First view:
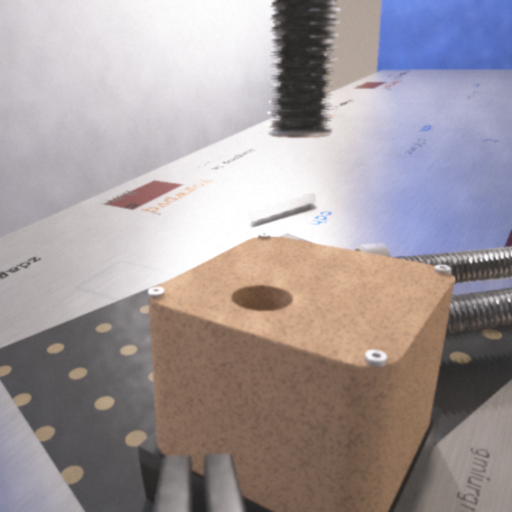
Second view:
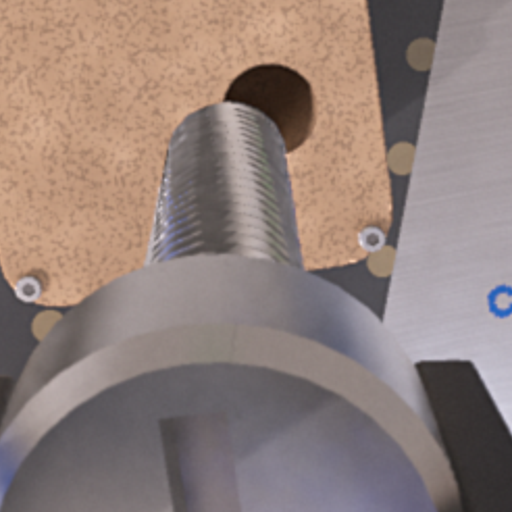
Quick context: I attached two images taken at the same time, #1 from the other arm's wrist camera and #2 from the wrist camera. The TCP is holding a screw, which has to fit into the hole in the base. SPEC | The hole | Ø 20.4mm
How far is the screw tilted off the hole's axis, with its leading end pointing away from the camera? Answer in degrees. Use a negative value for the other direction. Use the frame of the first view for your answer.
-2.6
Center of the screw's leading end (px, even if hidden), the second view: [226, 158]
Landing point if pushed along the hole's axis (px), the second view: [220, 89]
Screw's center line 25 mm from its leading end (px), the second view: [224, 214]
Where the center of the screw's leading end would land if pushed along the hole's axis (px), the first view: [291, 291]
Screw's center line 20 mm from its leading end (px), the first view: [302, 64]
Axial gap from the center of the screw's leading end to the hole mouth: 52 mm
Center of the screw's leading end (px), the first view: [299, 135]
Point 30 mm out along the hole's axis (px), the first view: [264, 209]
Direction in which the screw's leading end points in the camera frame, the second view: [0.00, -0.15, 0.99]

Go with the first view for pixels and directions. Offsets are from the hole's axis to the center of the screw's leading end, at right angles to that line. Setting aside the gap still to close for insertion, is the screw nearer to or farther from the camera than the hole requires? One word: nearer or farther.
farther
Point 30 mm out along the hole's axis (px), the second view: [280, 149]
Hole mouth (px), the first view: [261, 297]
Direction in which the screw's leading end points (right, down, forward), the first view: [0.02, 0.94, 0.33]
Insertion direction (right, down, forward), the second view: [-0.03, -0.12, 0.99]
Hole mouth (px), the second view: [269, 110]
